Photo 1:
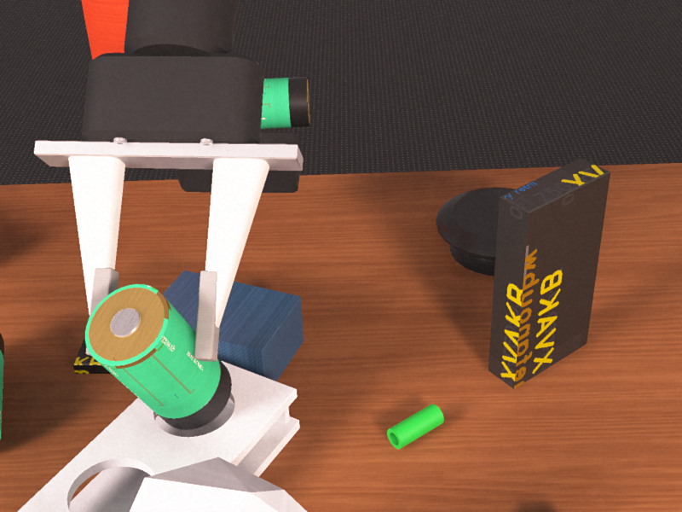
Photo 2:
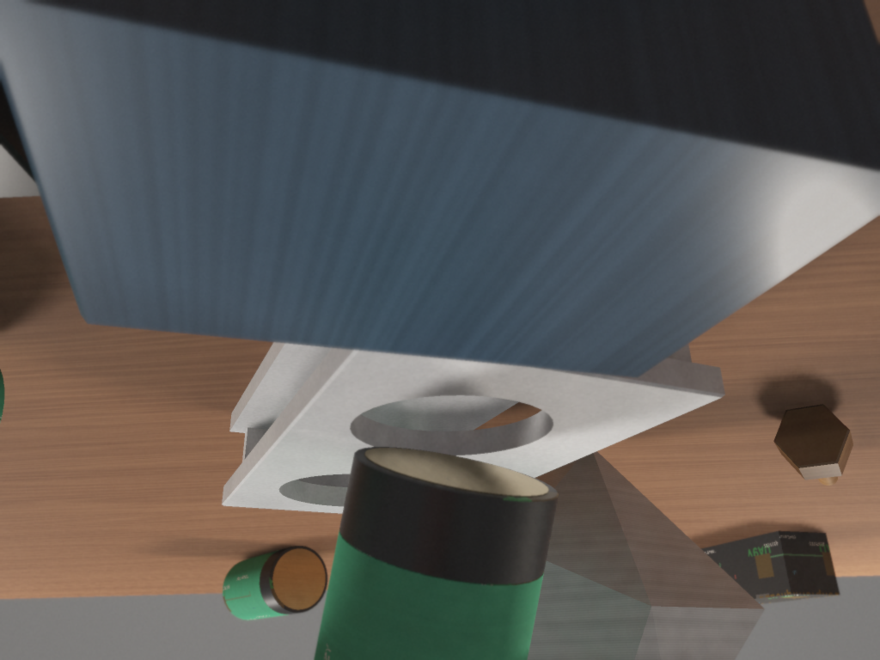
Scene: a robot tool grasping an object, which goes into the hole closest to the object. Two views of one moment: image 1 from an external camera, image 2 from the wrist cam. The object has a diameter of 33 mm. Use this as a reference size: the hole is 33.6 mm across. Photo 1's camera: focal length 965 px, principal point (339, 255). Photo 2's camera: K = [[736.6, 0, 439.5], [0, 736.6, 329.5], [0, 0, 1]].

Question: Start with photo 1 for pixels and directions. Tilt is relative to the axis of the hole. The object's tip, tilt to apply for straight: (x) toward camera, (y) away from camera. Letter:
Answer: x

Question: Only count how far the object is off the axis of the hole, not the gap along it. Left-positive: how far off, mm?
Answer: -1.1 mm

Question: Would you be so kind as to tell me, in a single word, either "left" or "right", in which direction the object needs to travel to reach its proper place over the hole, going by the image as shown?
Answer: left

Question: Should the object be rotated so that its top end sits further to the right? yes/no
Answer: yes

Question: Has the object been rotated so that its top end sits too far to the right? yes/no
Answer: no

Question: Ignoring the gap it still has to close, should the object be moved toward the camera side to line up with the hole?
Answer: Yes

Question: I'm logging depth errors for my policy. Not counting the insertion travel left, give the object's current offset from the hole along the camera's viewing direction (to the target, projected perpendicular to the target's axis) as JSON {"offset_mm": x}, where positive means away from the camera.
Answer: {"offset_mm": 1.3}
